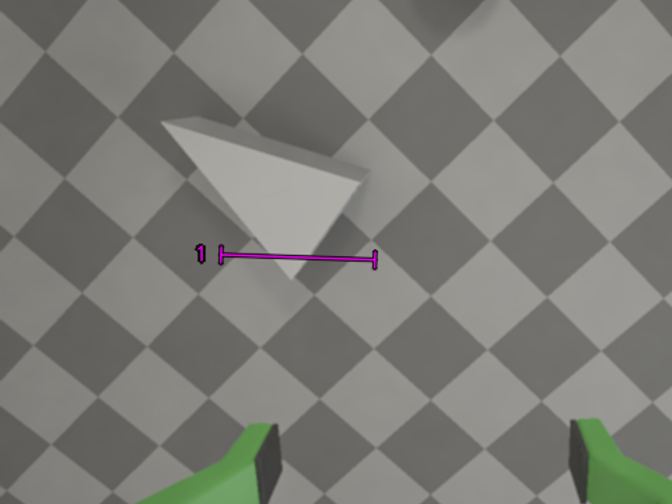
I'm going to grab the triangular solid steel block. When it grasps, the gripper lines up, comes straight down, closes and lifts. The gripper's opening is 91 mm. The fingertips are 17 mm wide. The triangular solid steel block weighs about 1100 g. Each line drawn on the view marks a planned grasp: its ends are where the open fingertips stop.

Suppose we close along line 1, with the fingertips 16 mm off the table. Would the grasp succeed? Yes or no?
No
